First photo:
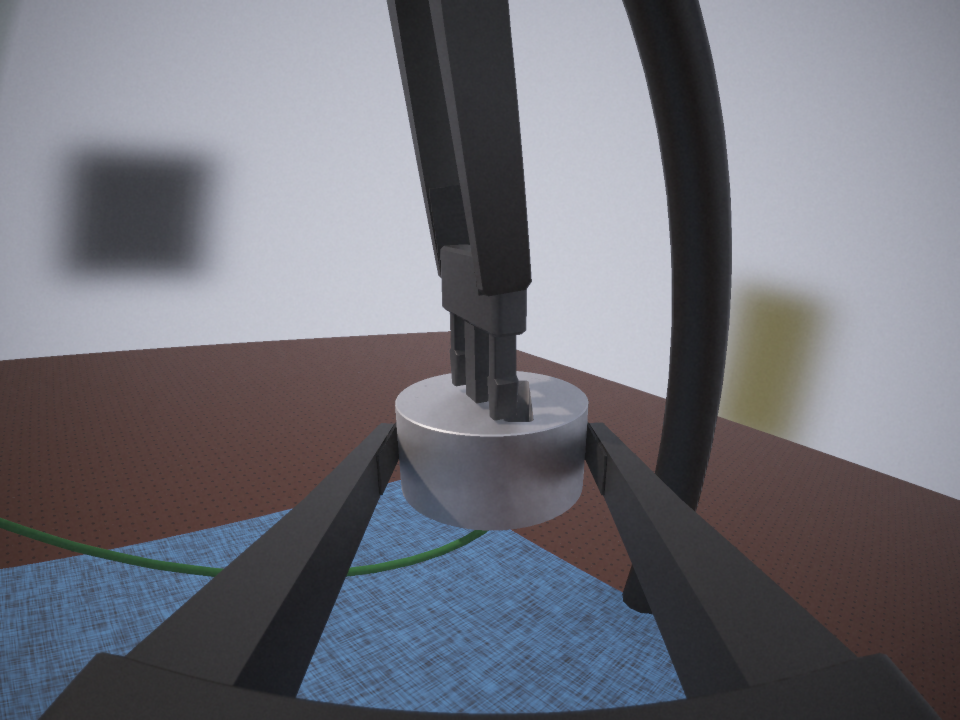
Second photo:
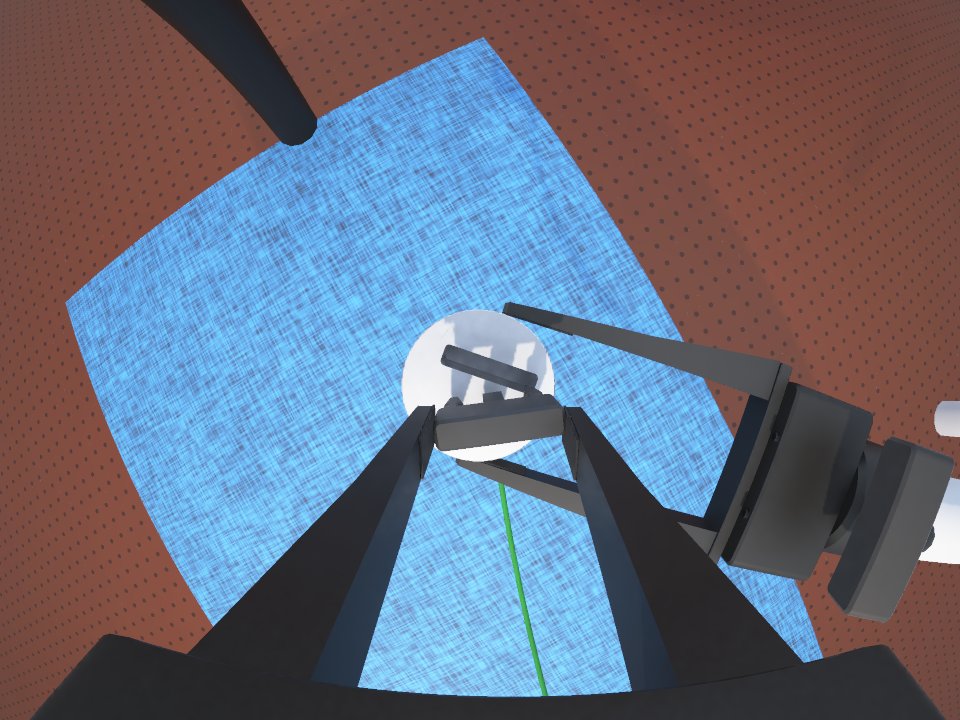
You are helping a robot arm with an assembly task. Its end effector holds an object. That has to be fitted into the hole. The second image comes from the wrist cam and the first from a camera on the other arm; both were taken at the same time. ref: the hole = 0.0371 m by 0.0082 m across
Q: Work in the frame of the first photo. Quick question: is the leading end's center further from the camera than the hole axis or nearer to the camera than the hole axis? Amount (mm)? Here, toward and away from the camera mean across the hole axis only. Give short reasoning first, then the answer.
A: Leading end at [481, 398], hole at [517, 398]
Gap along the axis ≈ 1.9 mm
Pushed straight in, it lands at [481, 404]
Its miss has a component of 5.5 px nearer to the camera
Scale that way ≈ 1.14 px/mm
Offset = 5.5 / 1.14 = 4.8 mm
Answer: nearer, 4.8 mm
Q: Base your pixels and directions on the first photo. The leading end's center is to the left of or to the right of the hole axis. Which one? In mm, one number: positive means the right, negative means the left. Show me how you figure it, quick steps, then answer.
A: Leading end at [481, 398], hole at [517, 398]
Gap along the axis ≈ 1.9 mm
Pushed straight in, it lands at [481, 404]
Its miss has a component of 35.8 px to the left
Scale that way ≈ 3.38 px/mm
Offset = 35.8 / 3.38 = 10.6 mm
Answer: -10.6
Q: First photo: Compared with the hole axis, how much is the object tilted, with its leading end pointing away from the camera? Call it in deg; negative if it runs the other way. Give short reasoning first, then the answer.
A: If it were straight, the object would be seen about 71° from end-on
It's seen about 68° from end-on
Its back end leans 71 - 68 = 3° nearer to the camera, so its leading end points further from the camera
Answer: 3
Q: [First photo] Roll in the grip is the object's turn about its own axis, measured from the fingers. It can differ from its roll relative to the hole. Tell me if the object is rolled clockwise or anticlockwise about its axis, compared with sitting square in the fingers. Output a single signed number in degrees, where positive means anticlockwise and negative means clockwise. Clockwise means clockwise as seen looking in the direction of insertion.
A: 8
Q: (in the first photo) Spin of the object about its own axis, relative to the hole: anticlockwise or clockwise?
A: anticlockwise
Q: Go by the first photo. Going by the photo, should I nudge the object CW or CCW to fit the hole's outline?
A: Nudge it 26° CW.
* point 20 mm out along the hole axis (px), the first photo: [518, 333]
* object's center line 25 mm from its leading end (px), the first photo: [480, 314]
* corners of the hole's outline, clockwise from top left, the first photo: [504, 380], [528, 380], [534, 422], [503, 421]
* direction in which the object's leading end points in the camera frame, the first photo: [0.02, 0.95, 0.30]
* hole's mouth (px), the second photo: [489, 369]
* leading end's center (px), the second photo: [492, 400]
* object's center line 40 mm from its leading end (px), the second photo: [499, 426]
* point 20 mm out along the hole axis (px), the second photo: [489, 376]
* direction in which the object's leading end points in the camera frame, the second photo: [-0.03, -0.12, 0.99]
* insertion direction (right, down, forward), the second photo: [0.01, -0.10, 0.99]
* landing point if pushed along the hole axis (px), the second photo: [492, 399]
